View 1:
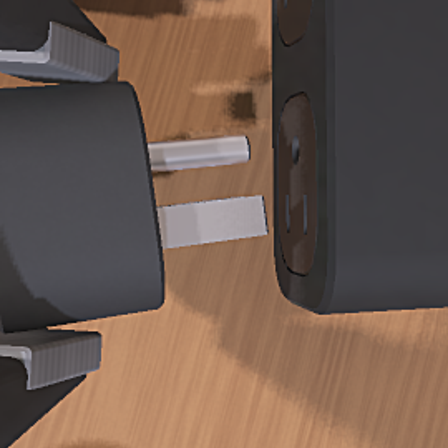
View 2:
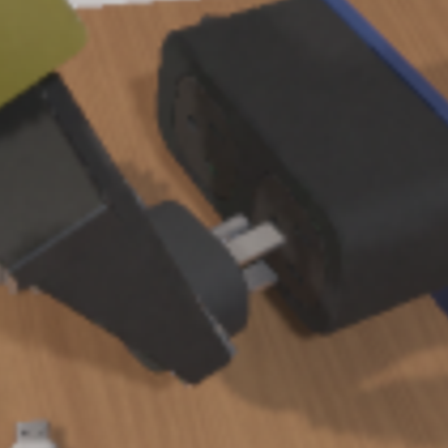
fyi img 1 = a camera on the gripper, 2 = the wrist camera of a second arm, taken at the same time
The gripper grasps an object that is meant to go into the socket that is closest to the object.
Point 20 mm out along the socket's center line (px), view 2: [215, 267]
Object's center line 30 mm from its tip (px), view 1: [51, 206]
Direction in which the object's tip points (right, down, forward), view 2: [0.80, -0.36, 0.47]
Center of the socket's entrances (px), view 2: [287, 240]
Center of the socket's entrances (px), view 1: [295, 184]
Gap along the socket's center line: 8.2 mm
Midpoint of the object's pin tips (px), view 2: [260, 238]
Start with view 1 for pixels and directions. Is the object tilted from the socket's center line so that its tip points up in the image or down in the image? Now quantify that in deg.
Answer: Up, 6.8°
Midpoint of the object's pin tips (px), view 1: [252, 183]
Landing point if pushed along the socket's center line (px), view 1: [302, 183]
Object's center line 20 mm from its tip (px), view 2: [191, 271]
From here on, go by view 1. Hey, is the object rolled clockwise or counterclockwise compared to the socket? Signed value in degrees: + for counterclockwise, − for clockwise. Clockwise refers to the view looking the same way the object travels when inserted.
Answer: 0.5
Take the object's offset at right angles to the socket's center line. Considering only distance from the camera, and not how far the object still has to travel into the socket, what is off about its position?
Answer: It is too close to the camera
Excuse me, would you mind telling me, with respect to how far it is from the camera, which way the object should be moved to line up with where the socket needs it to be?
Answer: Farther from the camera
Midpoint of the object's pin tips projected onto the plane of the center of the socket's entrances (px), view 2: [289, 227]
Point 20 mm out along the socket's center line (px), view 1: [173, 184]
